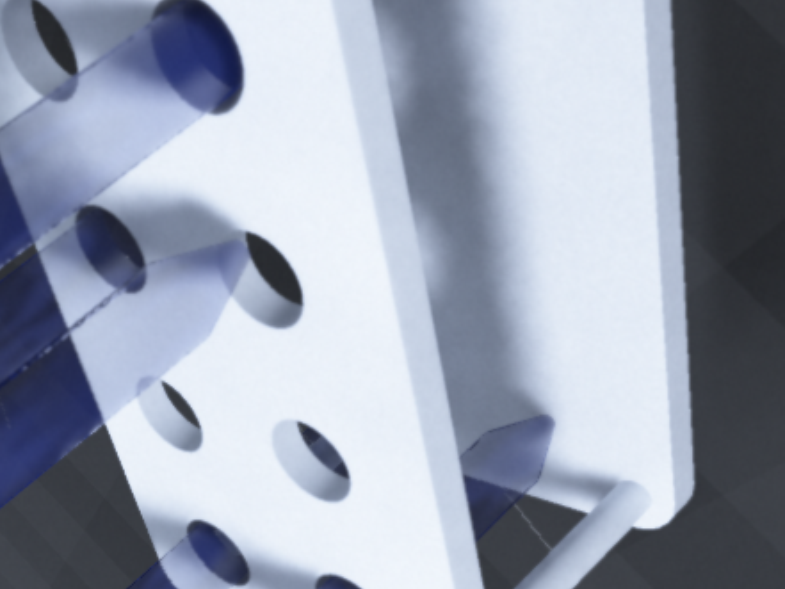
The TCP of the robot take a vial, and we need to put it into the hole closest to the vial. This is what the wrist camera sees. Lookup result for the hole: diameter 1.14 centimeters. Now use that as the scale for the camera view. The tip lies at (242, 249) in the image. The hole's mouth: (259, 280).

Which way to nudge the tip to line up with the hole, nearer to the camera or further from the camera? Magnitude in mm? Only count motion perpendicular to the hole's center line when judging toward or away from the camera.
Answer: 3.2 mm further
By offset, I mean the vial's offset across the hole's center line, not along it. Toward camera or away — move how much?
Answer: 3.2 mm away from the camera.
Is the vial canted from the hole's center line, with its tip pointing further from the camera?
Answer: no
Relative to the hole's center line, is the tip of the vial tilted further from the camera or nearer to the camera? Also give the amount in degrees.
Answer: 12 degrees nearer
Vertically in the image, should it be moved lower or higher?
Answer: Lower
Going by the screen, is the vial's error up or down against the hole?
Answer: The error is up on the screen.
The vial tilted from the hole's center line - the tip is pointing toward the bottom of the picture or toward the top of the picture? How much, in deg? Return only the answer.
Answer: 0 degrees
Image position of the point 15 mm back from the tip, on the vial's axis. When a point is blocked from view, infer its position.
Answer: (125, 343)
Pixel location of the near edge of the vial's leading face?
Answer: (246, 246)
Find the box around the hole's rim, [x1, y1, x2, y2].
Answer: [217, 229, 303, 329]
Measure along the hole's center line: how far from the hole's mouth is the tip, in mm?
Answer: 1.6 mm
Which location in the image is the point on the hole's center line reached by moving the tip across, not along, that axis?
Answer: (249, 289)
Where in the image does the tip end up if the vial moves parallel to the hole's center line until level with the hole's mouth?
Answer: (253, 240)
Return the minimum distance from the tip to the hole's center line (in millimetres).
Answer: 4.7
